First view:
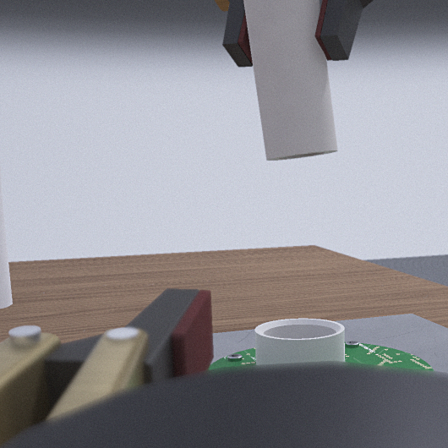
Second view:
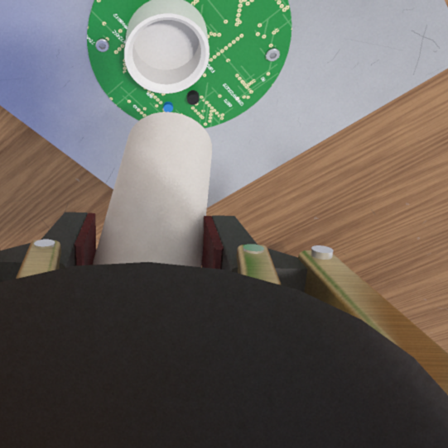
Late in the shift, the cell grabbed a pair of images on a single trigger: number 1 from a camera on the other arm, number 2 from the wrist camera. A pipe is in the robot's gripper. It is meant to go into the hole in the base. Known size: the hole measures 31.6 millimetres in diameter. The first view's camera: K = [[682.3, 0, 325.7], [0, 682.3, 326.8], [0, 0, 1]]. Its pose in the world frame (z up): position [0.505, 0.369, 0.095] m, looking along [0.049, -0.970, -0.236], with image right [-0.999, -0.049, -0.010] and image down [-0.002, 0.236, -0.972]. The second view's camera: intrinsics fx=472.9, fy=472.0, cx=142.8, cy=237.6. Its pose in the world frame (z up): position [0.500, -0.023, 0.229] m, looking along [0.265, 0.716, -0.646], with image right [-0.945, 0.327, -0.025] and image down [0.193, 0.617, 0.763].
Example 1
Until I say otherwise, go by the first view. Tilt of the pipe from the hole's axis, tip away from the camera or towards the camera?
towards
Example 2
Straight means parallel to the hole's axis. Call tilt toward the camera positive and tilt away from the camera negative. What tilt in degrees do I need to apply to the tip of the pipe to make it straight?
-2.8°
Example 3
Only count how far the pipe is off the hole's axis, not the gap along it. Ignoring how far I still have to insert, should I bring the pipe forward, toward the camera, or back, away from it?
I should bring it forward.
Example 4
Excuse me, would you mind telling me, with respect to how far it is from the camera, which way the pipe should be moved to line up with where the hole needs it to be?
Nearer the camera
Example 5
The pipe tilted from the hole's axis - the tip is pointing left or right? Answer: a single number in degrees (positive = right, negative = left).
6.8
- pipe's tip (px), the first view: [302, 155]
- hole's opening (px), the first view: [299, 328]
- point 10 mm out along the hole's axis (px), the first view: [299, 305]
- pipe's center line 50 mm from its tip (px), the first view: [285, 27]
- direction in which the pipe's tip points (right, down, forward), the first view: [0.13, 0.97, 0.19]
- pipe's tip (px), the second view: [169, 148]
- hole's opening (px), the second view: [166, 56]
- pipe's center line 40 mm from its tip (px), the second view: [153, 234]
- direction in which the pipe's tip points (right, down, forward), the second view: [0.15, -0.76, 0.64]
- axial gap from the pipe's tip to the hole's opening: 72.3 mm
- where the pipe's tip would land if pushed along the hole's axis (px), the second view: [167, 45]
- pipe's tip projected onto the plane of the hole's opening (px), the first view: [305, 325]
